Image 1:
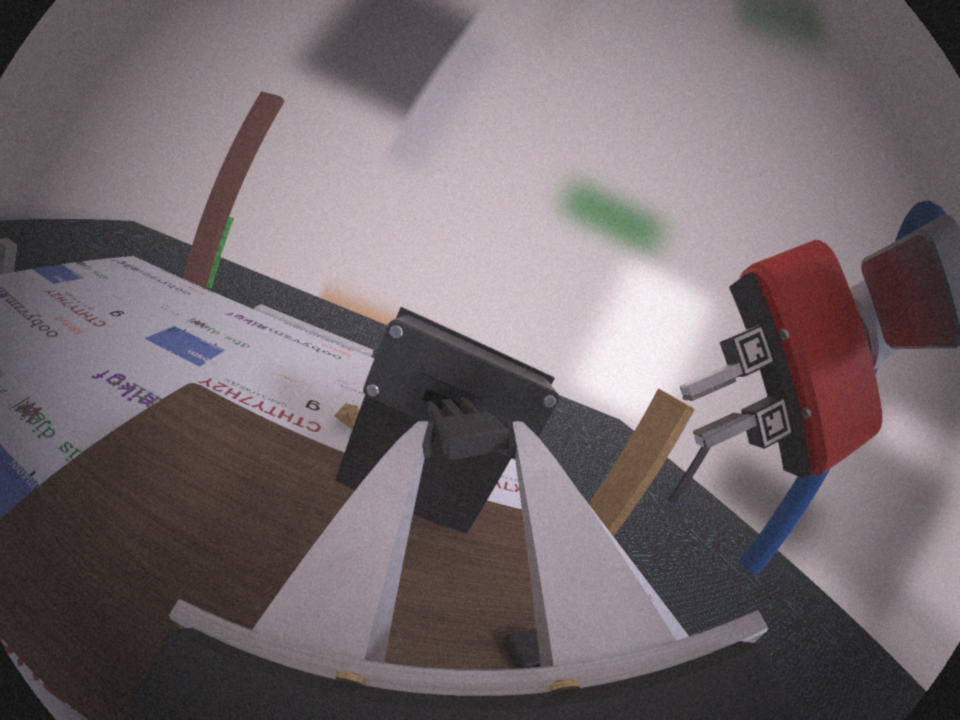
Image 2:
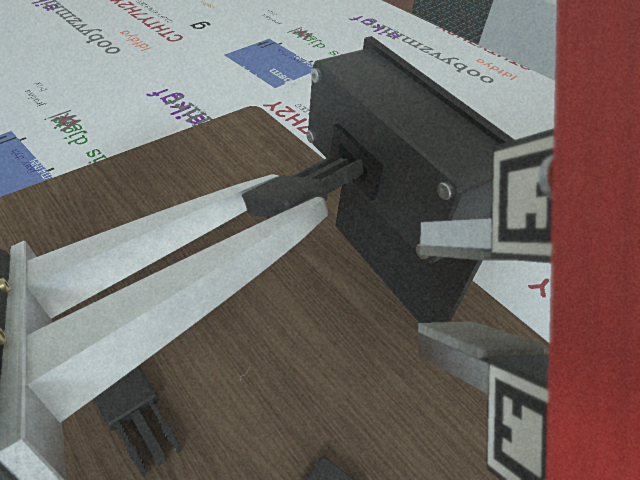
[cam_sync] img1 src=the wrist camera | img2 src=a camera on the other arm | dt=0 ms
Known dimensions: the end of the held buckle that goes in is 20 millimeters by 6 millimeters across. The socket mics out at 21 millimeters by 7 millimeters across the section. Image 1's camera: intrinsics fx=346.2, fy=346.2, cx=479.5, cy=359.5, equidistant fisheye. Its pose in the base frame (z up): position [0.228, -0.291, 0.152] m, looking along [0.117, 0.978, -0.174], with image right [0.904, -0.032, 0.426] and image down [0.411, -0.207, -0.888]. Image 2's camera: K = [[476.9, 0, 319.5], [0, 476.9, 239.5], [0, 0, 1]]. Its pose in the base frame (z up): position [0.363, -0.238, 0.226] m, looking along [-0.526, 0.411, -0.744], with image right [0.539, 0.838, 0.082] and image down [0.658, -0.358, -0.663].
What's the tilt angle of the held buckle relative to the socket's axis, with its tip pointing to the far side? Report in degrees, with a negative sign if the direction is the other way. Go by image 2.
17

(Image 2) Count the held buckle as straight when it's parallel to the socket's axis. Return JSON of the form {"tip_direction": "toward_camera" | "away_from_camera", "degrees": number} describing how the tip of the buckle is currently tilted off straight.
{"tip_direction": "away_from_camera", "degrees": 17}

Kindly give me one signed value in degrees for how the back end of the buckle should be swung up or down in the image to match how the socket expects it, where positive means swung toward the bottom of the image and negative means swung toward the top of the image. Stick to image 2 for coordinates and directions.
-6°

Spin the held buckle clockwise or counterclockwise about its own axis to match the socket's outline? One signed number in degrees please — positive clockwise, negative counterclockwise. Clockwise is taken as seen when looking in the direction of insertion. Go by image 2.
27

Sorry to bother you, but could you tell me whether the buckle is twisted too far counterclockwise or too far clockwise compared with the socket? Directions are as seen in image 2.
Counterclockwise

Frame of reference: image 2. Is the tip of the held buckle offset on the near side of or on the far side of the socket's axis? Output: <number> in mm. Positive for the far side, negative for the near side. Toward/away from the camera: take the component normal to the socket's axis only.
-2

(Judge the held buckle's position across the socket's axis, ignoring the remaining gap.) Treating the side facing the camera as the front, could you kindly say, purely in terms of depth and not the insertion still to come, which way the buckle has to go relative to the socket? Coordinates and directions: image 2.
Toward the back

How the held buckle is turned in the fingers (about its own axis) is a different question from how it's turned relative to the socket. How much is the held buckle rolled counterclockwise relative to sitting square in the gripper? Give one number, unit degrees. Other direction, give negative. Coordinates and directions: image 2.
1
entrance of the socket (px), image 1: [443, 402]
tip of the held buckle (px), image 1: [446, 404]
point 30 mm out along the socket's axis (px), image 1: [438, 426]
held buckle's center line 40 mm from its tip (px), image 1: [472, 437]
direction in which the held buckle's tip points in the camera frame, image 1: [-0.33, -0.18, 0.92]
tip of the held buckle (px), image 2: [345, 165]
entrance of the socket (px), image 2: [352, 162]
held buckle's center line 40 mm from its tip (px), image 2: [280, 200]
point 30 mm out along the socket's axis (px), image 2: [292, 184]
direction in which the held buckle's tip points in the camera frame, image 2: [0.64, -0.43, 0.64]
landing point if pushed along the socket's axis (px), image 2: [354, 162]
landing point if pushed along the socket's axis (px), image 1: [446, 401]
